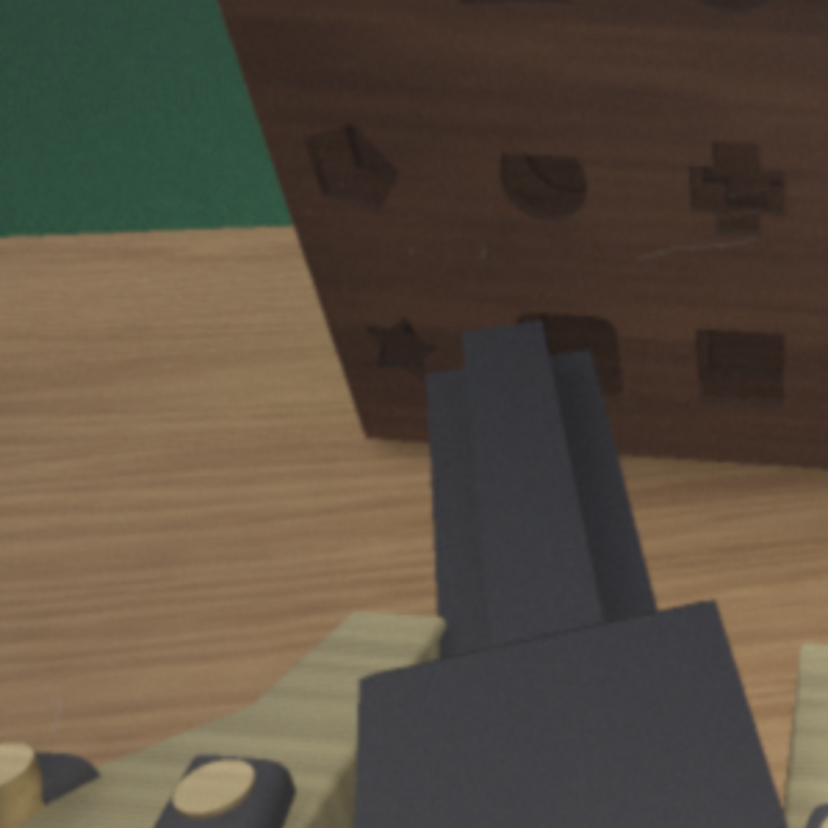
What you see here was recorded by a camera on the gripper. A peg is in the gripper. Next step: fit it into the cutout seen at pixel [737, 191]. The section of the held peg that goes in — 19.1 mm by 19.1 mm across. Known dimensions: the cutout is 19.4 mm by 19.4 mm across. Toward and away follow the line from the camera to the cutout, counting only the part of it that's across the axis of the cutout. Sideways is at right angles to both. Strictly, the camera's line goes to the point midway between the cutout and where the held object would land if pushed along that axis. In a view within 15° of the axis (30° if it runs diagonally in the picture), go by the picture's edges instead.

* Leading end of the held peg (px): (516, 391)
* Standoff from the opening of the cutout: 87.7 mm
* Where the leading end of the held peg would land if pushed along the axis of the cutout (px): (656, 148)
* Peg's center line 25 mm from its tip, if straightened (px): (440, 525)
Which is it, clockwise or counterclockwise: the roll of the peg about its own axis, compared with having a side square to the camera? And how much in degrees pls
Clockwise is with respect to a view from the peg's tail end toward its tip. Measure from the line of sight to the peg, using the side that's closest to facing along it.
3 deg counterclockwise
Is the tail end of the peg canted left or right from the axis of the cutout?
Right
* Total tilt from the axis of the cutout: 22 deg
